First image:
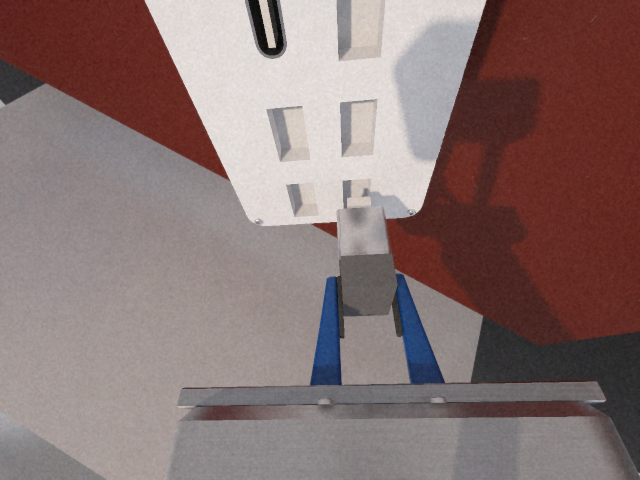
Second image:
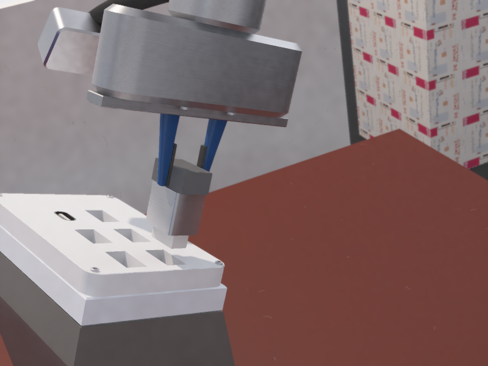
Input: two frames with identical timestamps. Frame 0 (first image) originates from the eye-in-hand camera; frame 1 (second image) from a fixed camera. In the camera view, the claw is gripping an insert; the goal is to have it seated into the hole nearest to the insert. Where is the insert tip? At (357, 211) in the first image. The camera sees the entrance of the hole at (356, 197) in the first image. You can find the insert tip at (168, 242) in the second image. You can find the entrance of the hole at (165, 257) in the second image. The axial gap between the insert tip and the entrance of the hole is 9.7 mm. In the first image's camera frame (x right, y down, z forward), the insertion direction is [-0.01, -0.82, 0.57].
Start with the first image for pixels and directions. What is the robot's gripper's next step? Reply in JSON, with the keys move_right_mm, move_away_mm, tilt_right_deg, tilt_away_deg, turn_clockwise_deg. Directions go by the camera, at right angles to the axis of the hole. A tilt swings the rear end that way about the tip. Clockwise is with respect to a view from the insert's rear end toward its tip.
{"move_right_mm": 0.0, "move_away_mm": 0.0, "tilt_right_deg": 0, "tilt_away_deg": 0, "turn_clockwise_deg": 0}

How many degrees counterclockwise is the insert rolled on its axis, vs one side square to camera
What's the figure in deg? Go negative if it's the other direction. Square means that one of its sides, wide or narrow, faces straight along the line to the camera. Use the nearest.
-5
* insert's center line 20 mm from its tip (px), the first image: (361, 244)
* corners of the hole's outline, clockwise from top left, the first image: (342, 180), (371, 178), (368, 212), (343, 214)
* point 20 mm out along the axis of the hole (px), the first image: (359, 227)
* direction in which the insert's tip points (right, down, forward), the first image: [-0.01, -0.82, 0.57]
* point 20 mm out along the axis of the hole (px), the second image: (171, 226)
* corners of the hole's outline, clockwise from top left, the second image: (144, 250), (163, 249), (186, 264), (167, 265)
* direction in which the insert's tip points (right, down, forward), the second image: [-0.21, 0.96, 0.20]
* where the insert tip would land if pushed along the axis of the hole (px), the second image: (165, 257)
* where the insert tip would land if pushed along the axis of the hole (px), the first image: (356, 197)
